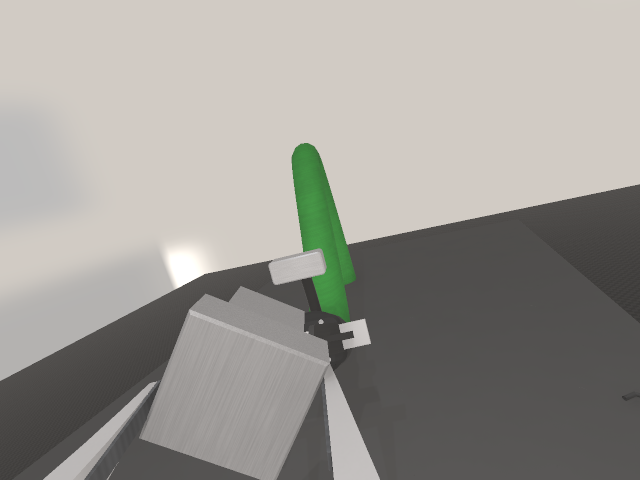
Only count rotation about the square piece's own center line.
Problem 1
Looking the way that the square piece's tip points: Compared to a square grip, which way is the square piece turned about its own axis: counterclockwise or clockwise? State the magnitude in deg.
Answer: Clockwise, 29.0°
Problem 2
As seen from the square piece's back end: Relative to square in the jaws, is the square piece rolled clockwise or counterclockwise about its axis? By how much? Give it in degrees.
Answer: Clockwise, 29.0°
